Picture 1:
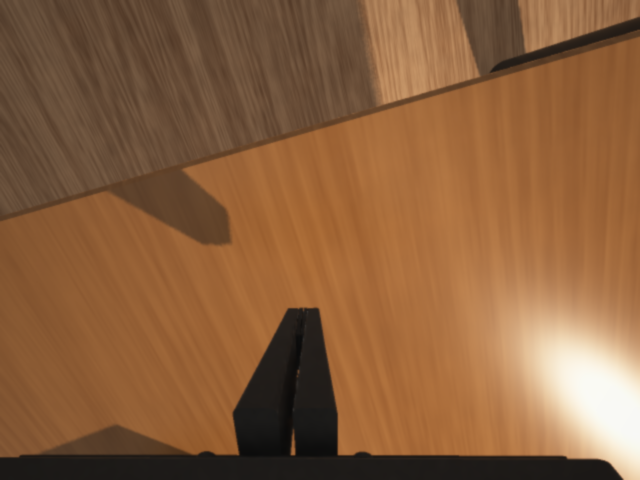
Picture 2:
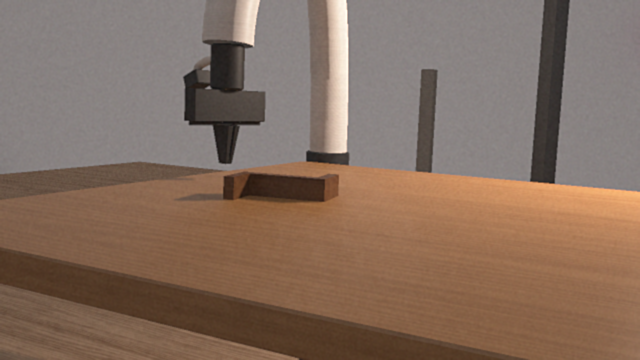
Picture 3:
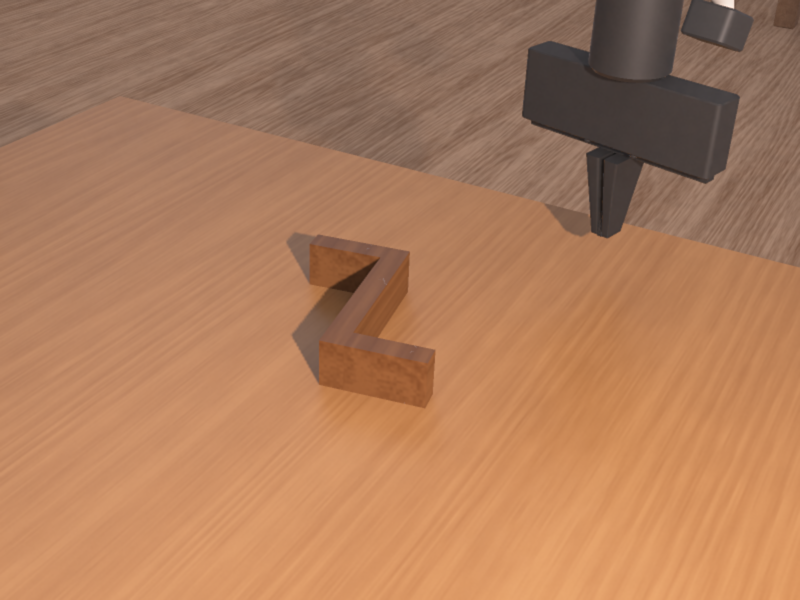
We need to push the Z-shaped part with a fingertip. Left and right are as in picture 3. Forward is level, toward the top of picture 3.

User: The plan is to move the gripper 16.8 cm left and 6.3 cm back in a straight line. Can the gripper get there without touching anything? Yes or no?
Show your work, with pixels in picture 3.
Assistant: Path of the gripper's tip: (605, 232) to (345, 270)
Height above the table: 2.5 cm to 2.5 cm
After 12.8 cm, a finger hits the Z-shaped part at (407, 254).
Answer: No
